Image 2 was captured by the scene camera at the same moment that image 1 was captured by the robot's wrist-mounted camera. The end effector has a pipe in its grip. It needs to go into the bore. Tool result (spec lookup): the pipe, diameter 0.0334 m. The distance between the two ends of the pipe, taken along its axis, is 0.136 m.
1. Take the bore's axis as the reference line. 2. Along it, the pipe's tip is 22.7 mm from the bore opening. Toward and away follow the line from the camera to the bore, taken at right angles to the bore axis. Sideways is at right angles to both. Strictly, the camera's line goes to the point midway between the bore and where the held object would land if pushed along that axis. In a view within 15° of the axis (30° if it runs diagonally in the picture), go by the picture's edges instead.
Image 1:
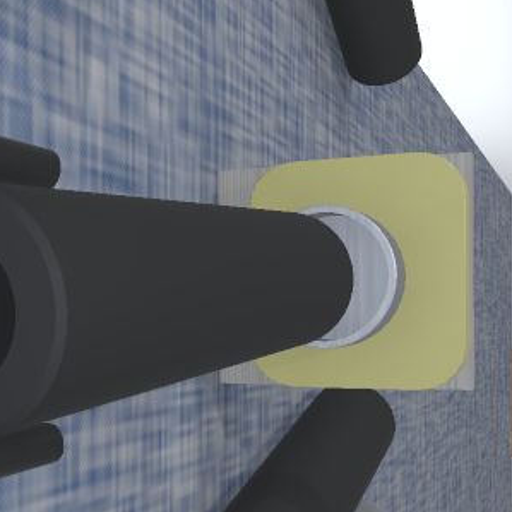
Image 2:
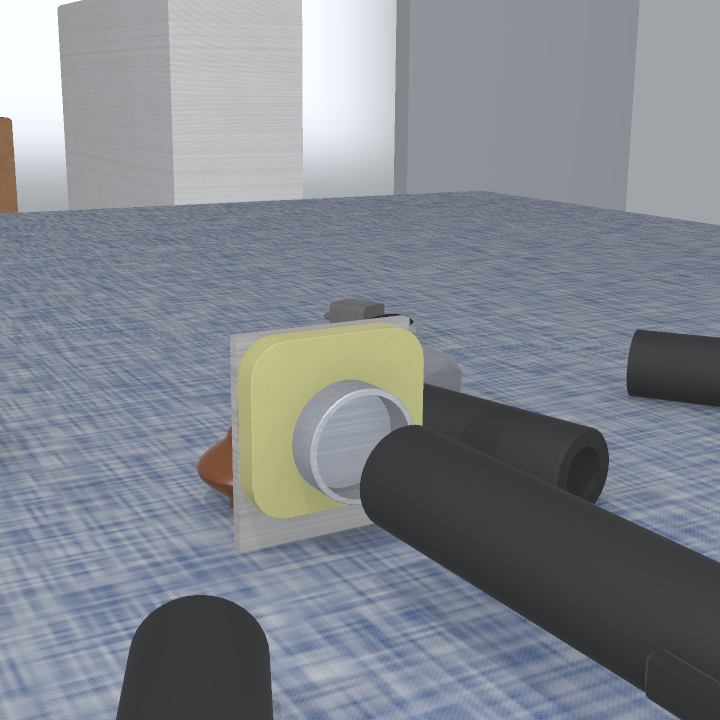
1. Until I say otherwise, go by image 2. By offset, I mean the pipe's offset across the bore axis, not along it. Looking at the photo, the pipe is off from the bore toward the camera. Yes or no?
No

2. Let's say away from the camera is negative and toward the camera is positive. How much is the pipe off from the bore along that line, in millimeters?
-3 mm

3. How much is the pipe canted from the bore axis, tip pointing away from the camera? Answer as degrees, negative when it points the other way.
-3

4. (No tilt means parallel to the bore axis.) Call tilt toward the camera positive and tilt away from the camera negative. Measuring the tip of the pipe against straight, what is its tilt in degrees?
+3°

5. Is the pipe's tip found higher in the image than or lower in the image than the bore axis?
Lower
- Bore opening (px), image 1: [322, 276]
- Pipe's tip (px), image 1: [286, 279]
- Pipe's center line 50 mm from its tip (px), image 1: [209, 287]
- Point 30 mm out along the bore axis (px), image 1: [290, 274]
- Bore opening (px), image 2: [364, 447]
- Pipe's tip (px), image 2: [405, 477]
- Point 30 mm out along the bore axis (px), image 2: [416, 476]
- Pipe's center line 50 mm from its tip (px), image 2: [515, 537]
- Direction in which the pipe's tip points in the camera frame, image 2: [-0.54, -0.23, 0.81]
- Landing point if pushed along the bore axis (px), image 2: [367, 456]
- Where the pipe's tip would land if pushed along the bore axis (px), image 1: [311, 281]

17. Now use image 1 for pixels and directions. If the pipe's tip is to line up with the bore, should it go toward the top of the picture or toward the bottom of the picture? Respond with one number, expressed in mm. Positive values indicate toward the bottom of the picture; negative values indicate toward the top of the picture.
-1
